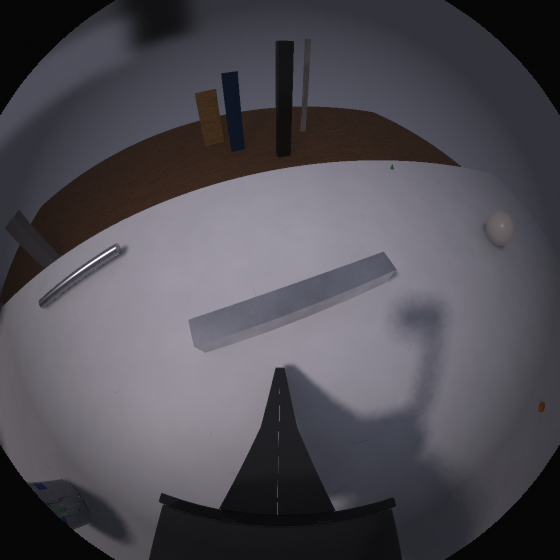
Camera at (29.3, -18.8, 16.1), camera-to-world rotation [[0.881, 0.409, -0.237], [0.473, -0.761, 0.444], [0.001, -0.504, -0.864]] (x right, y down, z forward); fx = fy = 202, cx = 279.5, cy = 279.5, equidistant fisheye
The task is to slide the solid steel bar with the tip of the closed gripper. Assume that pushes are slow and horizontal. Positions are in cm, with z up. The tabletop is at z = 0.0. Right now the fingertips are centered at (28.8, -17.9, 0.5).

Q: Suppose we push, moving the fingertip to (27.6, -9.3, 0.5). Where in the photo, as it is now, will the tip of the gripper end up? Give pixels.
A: (312, 279)

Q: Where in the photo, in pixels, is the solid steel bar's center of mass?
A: (302, 300)

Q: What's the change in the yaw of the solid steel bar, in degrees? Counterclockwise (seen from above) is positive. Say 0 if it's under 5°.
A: 0

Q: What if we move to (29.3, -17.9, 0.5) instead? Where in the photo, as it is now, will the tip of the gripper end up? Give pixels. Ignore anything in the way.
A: (285, 375)

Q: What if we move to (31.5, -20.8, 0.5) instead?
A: (293, 421)
